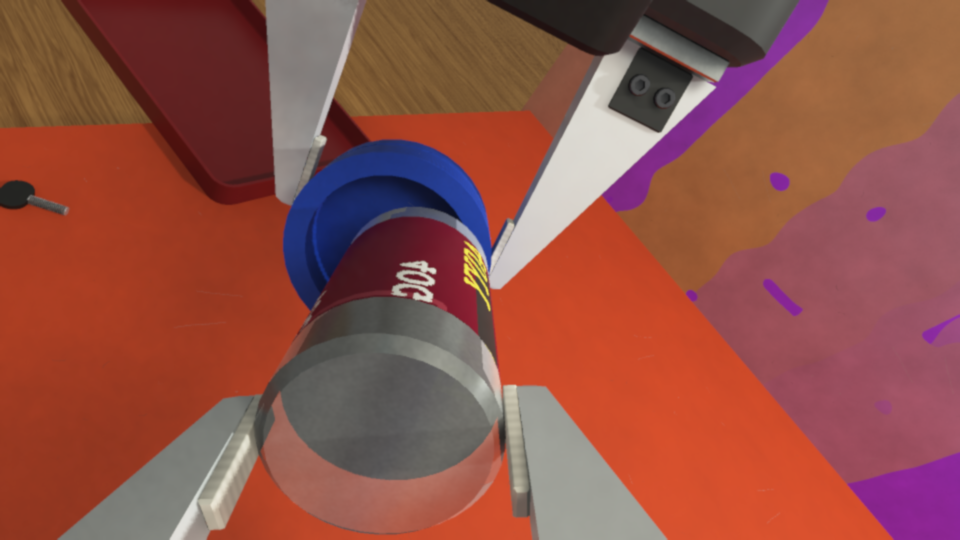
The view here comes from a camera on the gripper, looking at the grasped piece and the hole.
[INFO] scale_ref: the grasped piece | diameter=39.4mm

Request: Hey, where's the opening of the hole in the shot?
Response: [388, 256]
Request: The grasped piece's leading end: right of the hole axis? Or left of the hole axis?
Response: Right
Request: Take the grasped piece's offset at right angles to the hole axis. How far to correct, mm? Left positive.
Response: 9.1 mm
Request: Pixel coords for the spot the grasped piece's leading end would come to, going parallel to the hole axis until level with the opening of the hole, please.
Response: [418, 268]
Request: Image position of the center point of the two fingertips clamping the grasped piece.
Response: [388, 401]
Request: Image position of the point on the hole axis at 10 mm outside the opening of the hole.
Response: [383, 270]
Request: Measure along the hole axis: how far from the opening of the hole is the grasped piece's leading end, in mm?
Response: 3.2 mm
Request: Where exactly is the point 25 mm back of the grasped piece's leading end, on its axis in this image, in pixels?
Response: [408, 314]
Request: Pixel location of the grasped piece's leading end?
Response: [417, 273]
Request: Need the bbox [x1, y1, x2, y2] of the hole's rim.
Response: [305, 175, 470, 328]
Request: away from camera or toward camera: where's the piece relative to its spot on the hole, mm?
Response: away from camera, 1.0 mm
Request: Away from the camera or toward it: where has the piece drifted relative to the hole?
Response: Away from it
